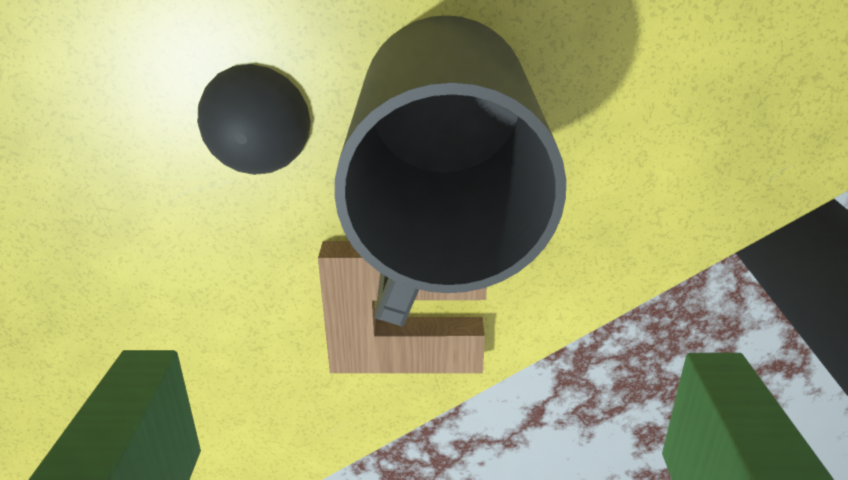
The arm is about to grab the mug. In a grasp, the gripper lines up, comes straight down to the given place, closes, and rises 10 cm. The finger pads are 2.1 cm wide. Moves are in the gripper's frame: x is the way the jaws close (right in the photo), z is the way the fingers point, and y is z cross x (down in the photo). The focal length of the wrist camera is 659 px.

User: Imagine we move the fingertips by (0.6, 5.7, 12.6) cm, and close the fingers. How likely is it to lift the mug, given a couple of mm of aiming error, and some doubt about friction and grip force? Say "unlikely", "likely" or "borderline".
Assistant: unlikely

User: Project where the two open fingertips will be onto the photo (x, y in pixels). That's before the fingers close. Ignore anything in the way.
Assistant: (345, 274) and (549, 275)

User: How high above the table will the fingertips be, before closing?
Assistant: 9.8 cm
